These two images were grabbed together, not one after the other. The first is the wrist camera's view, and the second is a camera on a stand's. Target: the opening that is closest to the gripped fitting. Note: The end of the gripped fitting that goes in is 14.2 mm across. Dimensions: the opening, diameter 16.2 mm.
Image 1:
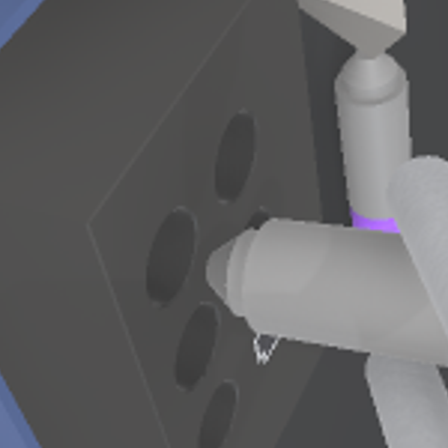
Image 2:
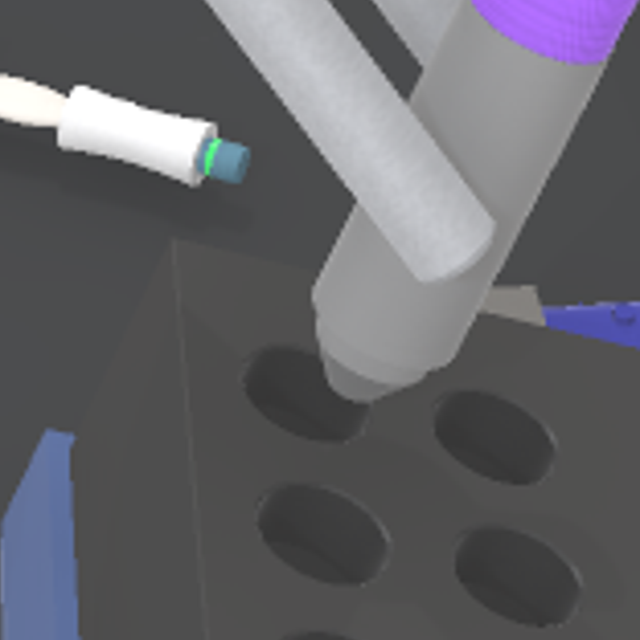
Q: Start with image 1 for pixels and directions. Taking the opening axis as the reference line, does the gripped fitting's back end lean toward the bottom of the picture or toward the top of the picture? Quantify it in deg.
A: Up, 6°
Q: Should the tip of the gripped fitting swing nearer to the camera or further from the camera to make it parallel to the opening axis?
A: Nearer
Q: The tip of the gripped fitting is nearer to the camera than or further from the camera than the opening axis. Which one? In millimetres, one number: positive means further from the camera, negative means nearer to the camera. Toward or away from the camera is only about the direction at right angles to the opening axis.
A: 4.9
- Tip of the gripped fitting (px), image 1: x=214, y=268
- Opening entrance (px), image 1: x=173, y=257
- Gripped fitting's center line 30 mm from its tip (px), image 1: x=393, y=294
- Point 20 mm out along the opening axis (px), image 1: x=287, y=288
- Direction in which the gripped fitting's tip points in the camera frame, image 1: [-0.86, -0.13, 0.50]
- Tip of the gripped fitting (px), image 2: x=350, y=386
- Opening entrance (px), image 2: x=307, y=392
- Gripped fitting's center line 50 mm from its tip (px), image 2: x=528, y=41
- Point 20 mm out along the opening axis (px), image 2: x=371, y=267
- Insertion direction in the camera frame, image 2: [-0.43, 0.80, 0.42]
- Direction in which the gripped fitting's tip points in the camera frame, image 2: [-0.44, 0.84, 0.30]
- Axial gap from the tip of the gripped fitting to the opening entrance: 5.4 mm
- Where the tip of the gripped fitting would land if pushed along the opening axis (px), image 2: x=333, y=419
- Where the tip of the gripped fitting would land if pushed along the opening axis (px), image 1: x=186, y=260
